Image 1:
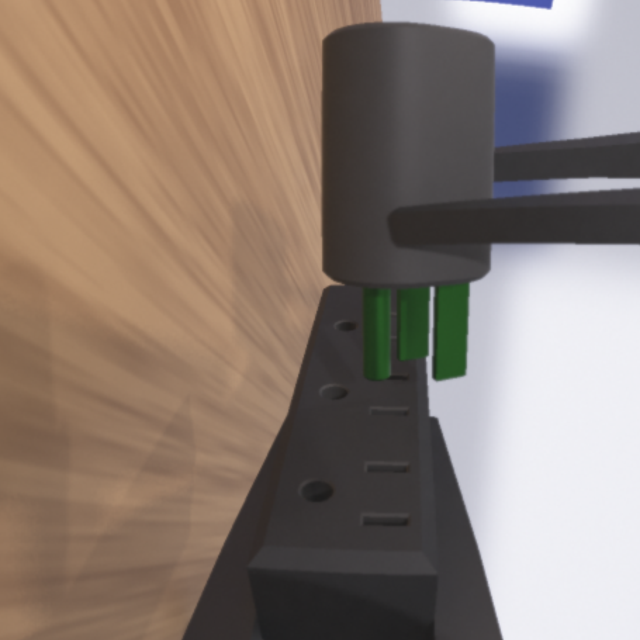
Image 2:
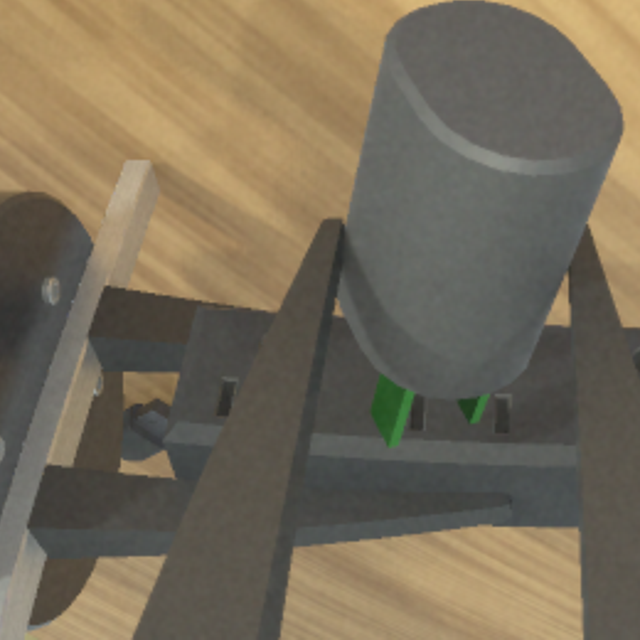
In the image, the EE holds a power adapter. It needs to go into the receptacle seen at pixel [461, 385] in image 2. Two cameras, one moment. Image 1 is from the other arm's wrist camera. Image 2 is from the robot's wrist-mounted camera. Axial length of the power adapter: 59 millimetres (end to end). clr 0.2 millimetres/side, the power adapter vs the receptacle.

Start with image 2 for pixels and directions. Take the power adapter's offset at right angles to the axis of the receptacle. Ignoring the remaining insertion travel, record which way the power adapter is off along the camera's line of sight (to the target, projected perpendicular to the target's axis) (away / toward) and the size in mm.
Toward, 7.5 mm

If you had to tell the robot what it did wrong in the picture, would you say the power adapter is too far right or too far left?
I'd say it's too far left.

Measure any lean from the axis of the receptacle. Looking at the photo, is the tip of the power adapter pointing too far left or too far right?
It's pointing too far left.

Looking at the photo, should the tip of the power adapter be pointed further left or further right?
It should be pointed further right.

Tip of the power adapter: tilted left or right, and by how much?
Left by 11°

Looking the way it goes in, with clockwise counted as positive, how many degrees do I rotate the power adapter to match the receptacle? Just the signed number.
+29
